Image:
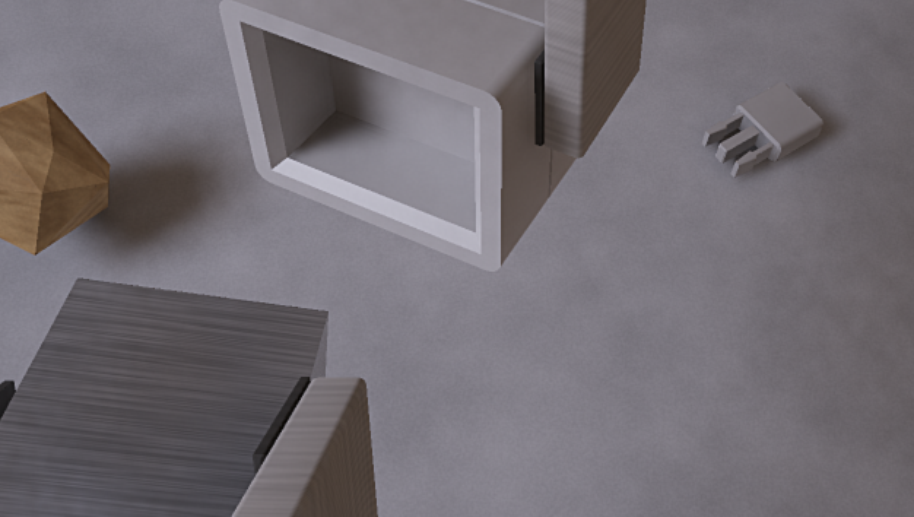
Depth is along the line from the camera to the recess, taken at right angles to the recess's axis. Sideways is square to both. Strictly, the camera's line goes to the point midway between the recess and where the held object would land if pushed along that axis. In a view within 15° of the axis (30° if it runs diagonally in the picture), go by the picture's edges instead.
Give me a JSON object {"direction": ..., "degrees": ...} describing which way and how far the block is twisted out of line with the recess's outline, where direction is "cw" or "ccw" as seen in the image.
{"direction": "cw", "degrees": 7}
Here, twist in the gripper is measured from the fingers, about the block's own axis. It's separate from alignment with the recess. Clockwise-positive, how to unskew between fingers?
-13°
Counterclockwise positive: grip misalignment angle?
-13°
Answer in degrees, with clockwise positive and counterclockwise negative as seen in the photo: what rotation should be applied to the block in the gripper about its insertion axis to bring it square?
-13°
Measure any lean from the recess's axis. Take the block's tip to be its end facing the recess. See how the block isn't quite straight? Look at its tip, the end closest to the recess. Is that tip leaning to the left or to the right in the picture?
Left
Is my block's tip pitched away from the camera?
Yes.
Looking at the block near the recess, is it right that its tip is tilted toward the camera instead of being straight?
No
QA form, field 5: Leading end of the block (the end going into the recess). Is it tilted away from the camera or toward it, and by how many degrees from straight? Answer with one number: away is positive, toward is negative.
17°
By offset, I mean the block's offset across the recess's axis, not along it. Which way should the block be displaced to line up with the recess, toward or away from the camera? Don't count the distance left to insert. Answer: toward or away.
toward
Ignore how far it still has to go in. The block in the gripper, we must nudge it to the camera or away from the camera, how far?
To the camera, 8.0 mm.
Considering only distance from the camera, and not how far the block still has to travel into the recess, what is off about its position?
It is too far from the camera
